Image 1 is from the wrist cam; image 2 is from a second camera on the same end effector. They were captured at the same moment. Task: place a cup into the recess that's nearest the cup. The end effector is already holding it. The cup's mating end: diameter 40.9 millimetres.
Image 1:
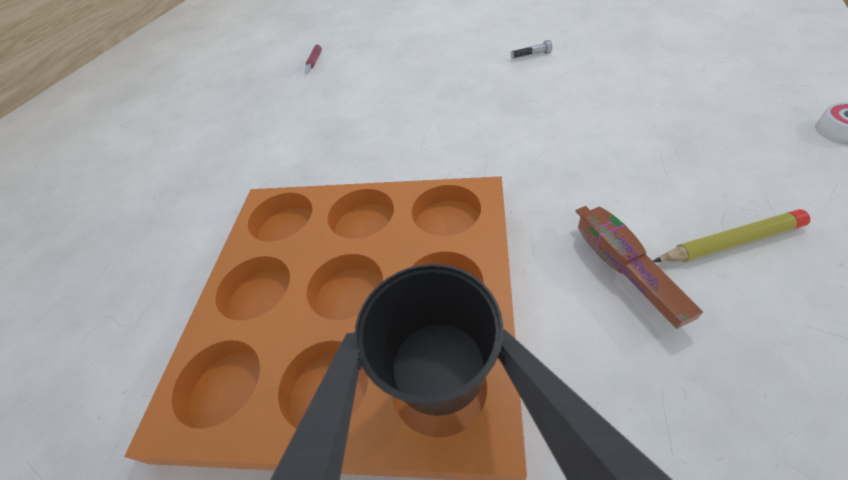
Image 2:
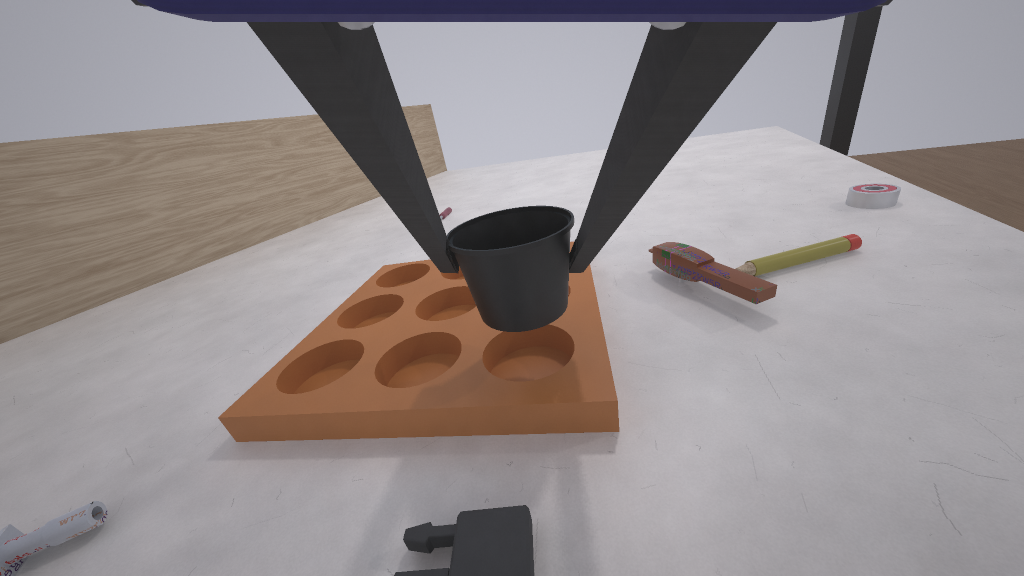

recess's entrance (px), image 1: (438, 385)
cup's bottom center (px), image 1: (438, 366)
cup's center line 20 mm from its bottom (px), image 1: (433, 347)
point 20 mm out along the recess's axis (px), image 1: (434, 369)
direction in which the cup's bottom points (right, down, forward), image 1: [0.13, 0.62, 0.78]
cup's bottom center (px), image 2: (523, 306)
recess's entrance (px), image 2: (527, 349)
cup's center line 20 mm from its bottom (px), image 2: (516, 267)
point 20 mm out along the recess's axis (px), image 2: (521, 315)
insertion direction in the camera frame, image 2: [0.17, 0.88, 0.44]
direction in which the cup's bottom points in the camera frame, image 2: [0.17, 0.87, 0.45]
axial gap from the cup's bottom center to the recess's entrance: 25.0 mm
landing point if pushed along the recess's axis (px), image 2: (531, 349)
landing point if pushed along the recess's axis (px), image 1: (443, 386)
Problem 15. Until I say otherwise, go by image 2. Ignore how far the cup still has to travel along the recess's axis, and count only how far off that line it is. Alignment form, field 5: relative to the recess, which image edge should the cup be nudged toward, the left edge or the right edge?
Left edge
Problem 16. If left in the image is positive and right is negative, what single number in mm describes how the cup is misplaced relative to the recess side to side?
-2.0 mm
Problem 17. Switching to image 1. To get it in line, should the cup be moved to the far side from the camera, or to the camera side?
To the far side from the camera, 1.0 mm.
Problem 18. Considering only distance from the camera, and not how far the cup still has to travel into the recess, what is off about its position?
It is too close to the camera
